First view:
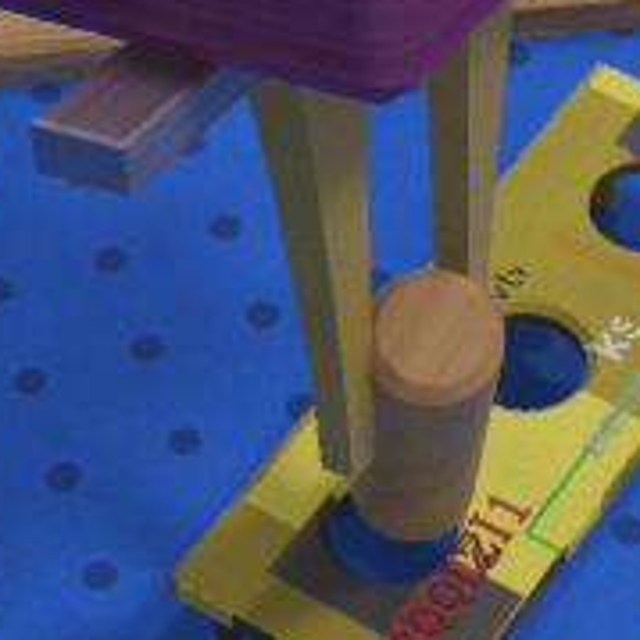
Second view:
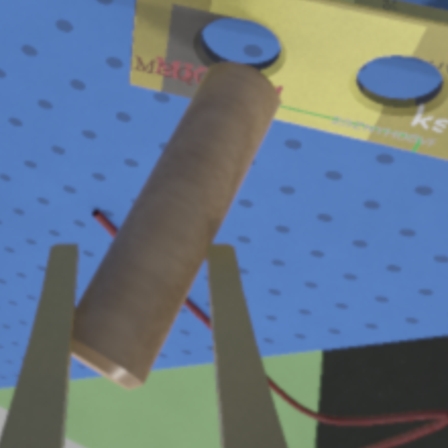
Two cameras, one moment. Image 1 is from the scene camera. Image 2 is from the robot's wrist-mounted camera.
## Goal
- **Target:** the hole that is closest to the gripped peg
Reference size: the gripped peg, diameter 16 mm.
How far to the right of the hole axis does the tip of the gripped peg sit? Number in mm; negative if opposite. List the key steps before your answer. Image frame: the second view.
Tip at (247, 80), hole at (239, 50)
Gap along the axis ≈ 6.3 mm
Pushed straight in, it lands at (251, 57)
Its miss has a component of 13.7 px to the right
Scale that way ≈ 4.86 px/mm
Offset = 13.7 / 4.86 = 2.8 mm
Answer: 2.8
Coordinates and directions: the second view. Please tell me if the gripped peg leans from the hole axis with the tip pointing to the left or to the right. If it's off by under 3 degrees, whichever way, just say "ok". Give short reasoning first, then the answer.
Tip at (247, 80)
50 mm back along its center line: (126, 311)
If it were straight, that would be at (199, 325)
The difference has a component of 76.7 px to the left
At about 6.12 px/mm, that's 76.7 / 6.12 = 12.5 mm
Its tail end leans asin(12.5 / 50) = 14° that way, so its tip points to the right
Answer: Right
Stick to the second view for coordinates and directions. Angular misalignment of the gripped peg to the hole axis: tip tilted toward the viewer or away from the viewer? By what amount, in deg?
Toward, 11 degrees
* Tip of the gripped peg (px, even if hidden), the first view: (412, 485)
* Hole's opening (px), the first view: (392, 523)
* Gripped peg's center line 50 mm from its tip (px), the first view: (428, 361)
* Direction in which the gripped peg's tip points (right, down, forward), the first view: [0.00, 0.30, 0.95]
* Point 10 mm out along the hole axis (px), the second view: (231, 88)
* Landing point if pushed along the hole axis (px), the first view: (411, 512)
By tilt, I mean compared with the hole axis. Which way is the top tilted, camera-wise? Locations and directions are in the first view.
Toward the camera.
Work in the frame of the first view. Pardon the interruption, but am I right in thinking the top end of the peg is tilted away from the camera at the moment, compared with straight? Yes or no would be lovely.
No
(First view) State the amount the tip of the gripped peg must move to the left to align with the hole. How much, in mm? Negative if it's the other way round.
2.5
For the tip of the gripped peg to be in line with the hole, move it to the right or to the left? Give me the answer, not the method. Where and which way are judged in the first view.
Left
